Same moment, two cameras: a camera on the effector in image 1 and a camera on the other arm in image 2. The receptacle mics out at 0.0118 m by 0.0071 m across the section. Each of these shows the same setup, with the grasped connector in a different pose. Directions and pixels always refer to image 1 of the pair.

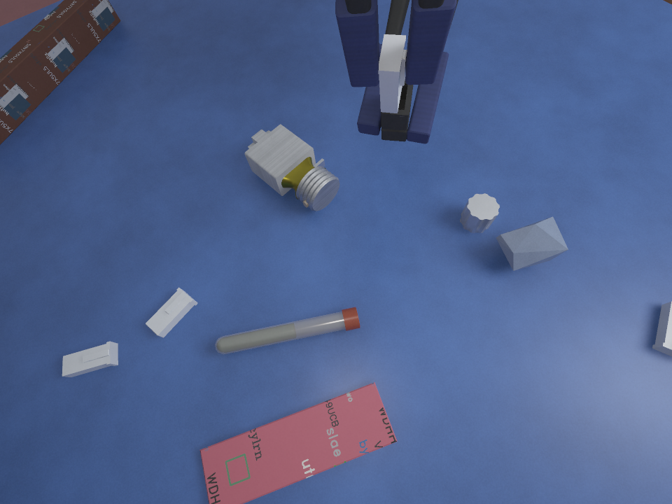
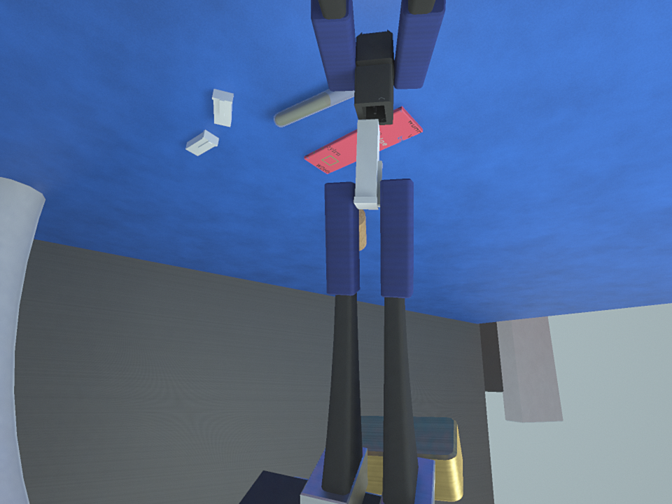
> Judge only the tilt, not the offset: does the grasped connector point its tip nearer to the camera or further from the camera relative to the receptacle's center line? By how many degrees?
2° further

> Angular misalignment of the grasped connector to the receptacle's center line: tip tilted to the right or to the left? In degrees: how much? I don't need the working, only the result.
1° right

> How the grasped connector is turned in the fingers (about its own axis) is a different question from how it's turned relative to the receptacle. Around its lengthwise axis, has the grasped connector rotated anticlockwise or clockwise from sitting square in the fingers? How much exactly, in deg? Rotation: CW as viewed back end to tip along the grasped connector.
8° clockwise

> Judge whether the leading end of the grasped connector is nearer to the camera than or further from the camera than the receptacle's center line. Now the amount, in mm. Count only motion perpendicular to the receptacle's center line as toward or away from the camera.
3.0 mm nearer
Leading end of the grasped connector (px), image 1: (391, 99)
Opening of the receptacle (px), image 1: (397, 96)
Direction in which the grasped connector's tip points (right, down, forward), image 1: [0.16, 0.13, 0.98]

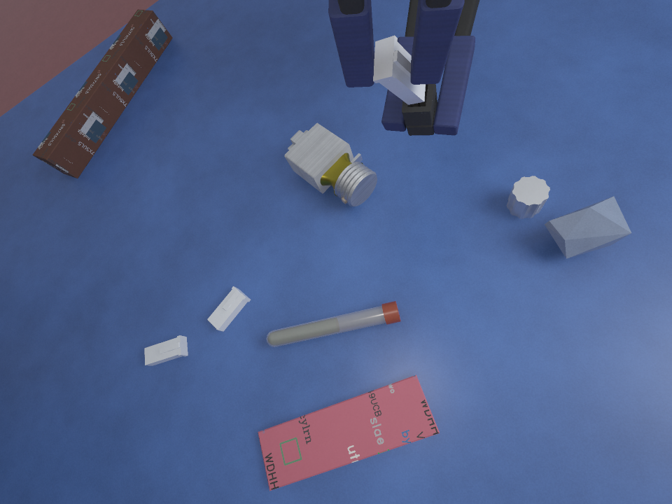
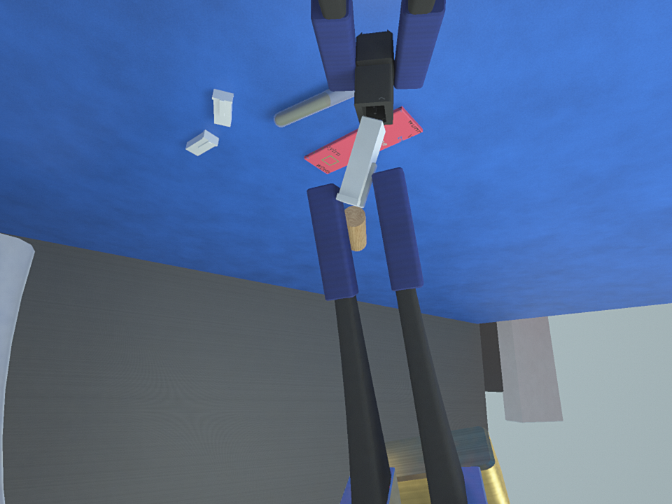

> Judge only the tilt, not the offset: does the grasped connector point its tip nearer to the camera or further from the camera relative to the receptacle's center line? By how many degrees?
4° further

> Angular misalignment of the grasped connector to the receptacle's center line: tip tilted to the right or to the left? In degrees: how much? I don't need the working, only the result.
19° right

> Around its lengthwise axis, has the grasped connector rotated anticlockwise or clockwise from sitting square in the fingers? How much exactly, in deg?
2° clockwise

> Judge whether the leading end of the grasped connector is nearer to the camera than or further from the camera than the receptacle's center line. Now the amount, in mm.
0.1 mm nearer
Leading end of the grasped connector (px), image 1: (417, 88)
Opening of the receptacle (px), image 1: (418, 92)
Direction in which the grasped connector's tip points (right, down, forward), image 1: [0.60, -0.02, 0.80]

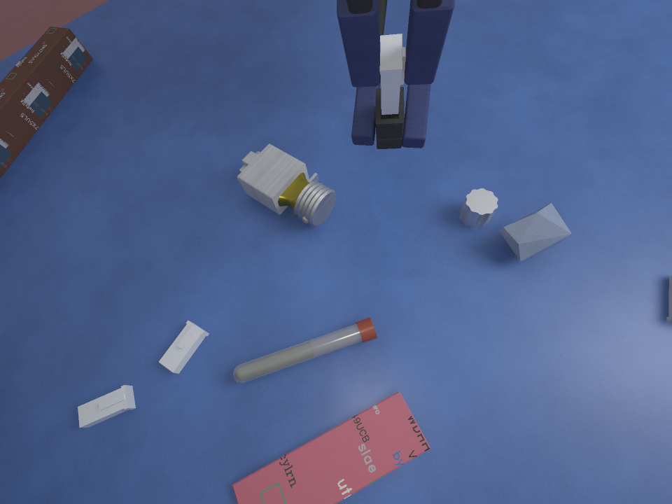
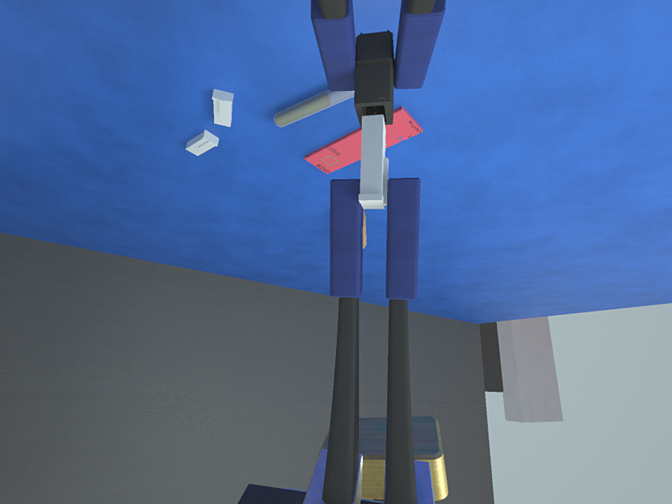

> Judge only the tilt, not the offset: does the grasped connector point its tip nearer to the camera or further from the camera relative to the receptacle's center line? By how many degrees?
0°

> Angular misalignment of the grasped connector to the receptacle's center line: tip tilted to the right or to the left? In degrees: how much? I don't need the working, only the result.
0°

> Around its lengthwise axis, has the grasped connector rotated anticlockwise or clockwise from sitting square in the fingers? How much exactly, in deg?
2° anticlockwise

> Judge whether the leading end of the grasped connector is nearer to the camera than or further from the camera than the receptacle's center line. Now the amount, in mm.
0.1 mm nearer
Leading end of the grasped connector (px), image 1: (389, 101)
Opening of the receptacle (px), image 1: (389, 105)
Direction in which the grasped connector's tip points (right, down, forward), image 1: [0.14, 0.17, 0.98]

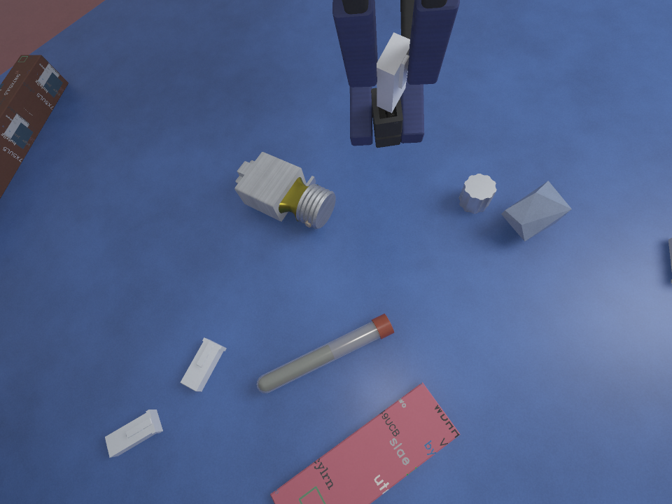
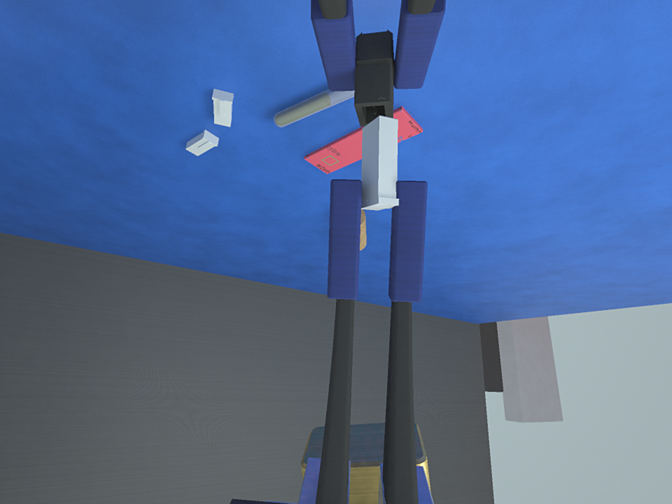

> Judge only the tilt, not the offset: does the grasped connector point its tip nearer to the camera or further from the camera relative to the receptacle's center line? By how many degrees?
3° further

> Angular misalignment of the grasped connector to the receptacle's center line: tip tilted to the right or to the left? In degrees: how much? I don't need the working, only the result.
1° left

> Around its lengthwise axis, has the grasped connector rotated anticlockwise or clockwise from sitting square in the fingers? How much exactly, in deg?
27° clockwise

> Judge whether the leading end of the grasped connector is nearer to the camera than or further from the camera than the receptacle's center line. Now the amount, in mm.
0.9 mm further
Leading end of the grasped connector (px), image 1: (391, 97)
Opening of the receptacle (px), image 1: (386, 104)
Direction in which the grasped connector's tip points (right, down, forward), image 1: [0.13, 0.08, 0.99]

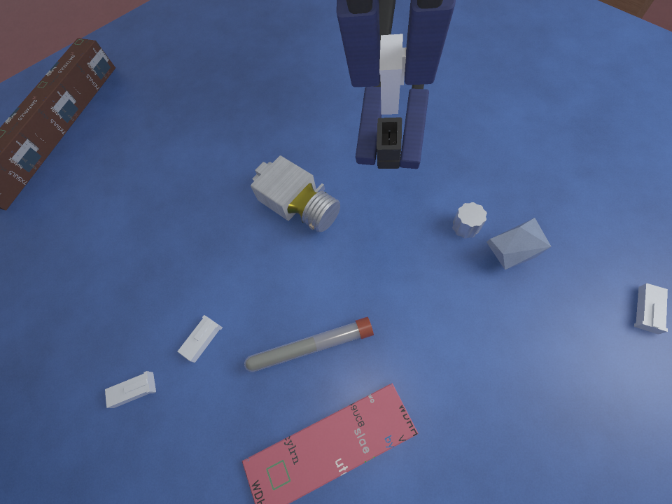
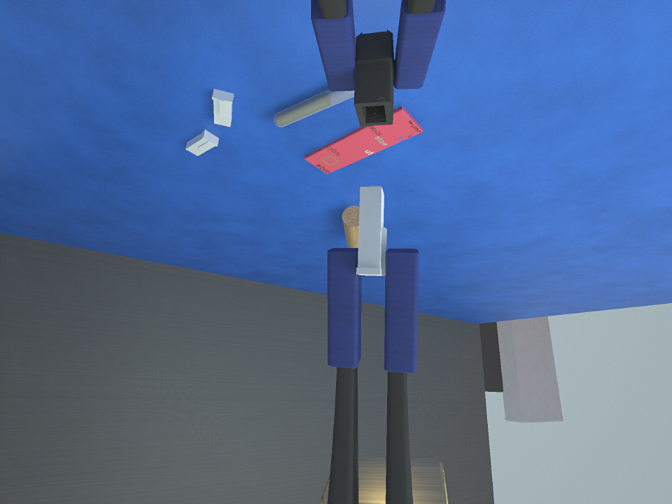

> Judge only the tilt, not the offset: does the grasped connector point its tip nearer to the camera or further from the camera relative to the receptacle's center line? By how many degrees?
0°

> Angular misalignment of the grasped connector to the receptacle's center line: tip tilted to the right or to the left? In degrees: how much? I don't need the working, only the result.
0°

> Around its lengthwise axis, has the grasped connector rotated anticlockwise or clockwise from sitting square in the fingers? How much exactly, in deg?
0°

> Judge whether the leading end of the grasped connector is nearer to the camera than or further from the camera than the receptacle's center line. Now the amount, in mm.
0.0 mm
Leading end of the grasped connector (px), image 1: (390, 101)
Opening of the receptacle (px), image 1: (389, 133)
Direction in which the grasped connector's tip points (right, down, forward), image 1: [0.14, 0.16, 0.98]
